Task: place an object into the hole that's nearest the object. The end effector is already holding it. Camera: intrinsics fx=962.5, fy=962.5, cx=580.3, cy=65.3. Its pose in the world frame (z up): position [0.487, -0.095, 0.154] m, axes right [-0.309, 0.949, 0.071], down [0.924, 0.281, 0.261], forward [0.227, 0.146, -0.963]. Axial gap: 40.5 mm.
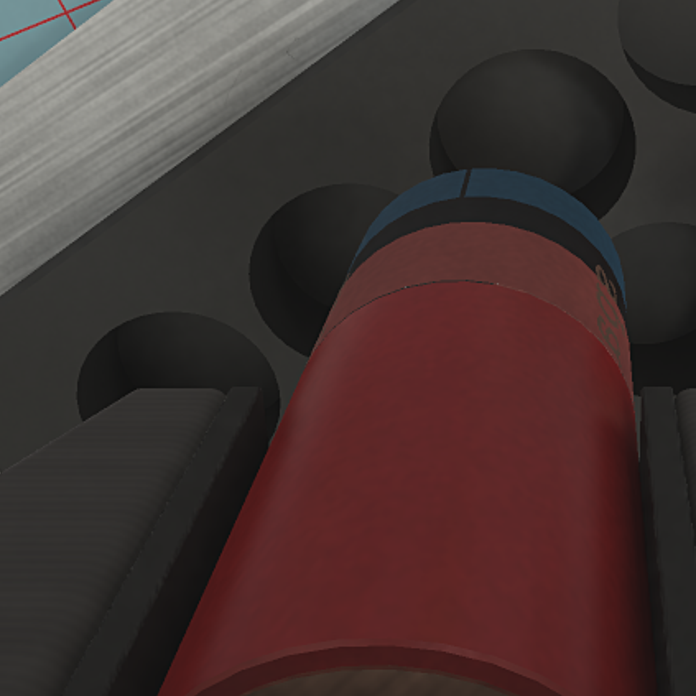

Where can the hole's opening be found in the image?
(533, 149)
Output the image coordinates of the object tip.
(489, 290)
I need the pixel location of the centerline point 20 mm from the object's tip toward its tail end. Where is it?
(465, 429)
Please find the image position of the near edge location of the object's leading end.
(485, 166)
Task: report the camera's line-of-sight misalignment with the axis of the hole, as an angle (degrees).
20
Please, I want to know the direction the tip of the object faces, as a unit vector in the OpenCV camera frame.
[0.00, -0.31, 0.95]
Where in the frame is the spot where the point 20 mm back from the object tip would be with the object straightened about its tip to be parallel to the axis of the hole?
(483, 418)
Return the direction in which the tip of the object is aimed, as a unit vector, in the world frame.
[-0.07, 0.05, -1.00]
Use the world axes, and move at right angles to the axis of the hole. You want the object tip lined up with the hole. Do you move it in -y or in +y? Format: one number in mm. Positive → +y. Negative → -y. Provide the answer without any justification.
+5.1
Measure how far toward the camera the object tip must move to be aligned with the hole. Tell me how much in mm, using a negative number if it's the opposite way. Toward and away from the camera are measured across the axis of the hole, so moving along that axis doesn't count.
-0.5
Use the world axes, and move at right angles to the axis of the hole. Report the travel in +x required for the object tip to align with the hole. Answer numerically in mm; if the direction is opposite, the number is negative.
-1.1
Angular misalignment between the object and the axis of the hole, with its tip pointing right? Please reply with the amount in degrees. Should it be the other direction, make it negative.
+4
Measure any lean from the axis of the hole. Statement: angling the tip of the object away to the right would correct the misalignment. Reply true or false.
false
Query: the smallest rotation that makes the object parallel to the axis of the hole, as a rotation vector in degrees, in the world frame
[-3, -4, 0]
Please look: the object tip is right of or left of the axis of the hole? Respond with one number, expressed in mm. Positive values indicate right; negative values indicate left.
-5.2
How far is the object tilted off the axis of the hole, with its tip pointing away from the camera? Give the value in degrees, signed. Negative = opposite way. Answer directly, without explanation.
-3
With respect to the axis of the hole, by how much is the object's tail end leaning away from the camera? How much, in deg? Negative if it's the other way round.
+3
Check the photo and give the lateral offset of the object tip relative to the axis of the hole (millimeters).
5.2
